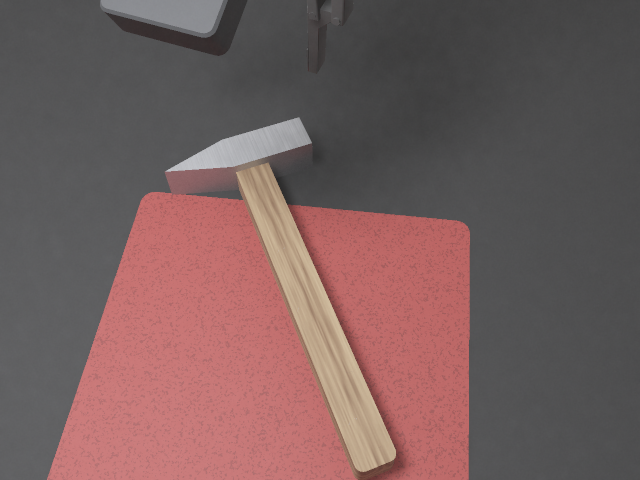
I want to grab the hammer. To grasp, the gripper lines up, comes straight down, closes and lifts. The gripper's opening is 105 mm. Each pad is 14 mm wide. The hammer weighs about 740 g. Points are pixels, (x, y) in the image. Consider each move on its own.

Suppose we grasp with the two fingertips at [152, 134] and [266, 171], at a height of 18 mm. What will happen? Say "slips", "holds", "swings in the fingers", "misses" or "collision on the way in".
collision on the way in

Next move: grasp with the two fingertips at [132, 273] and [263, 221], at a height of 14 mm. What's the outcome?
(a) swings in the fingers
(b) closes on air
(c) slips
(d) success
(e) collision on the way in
e
